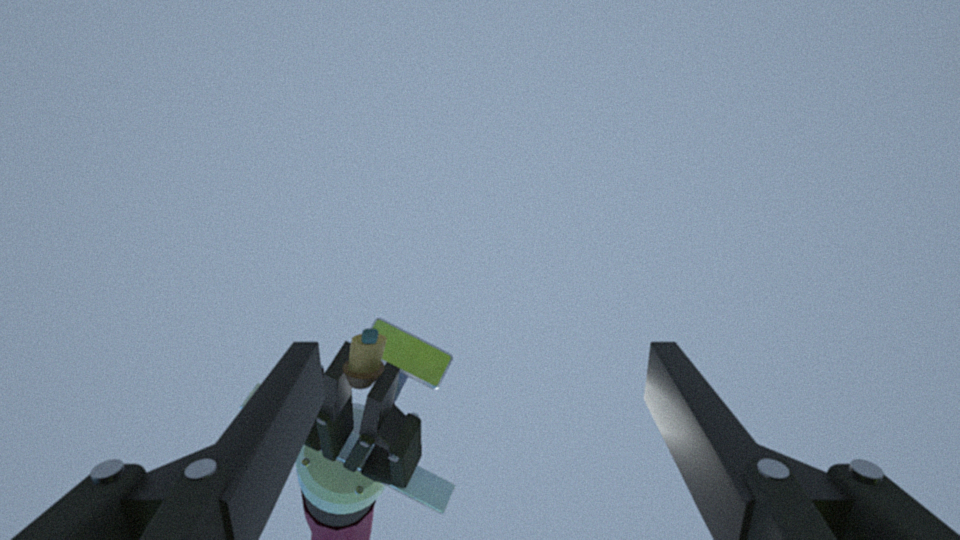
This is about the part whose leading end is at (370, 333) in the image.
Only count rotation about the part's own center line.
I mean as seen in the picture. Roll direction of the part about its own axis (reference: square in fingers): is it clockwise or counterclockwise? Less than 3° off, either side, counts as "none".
counterclockwise
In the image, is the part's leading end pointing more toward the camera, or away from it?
toward
